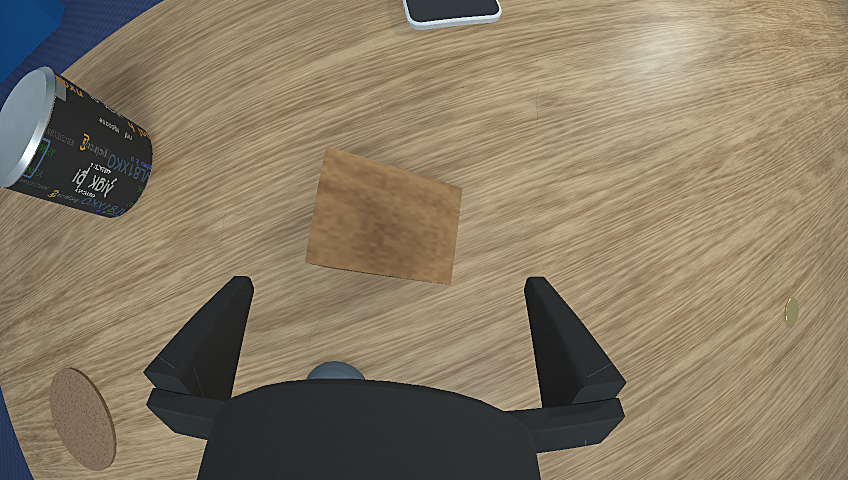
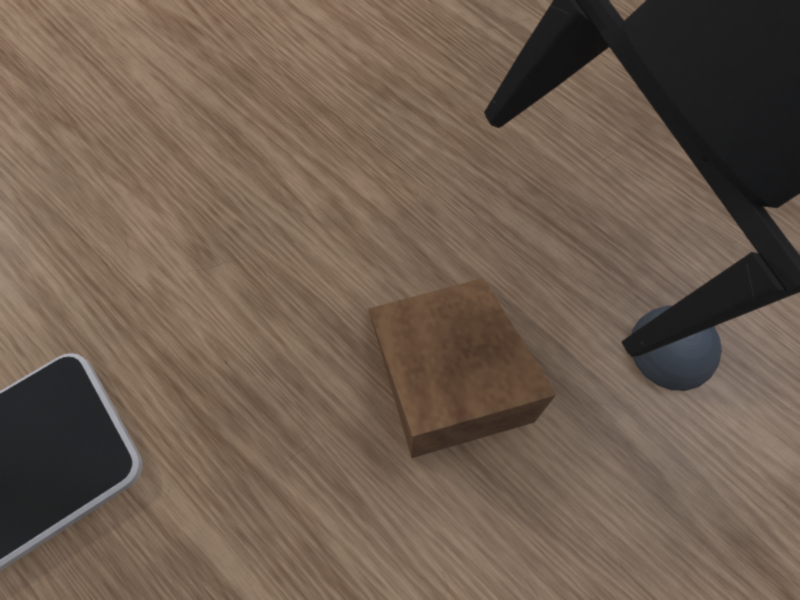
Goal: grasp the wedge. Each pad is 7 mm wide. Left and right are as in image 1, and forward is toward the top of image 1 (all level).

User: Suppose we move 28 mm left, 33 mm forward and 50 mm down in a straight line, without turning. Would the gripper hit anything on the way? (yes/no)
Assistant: no
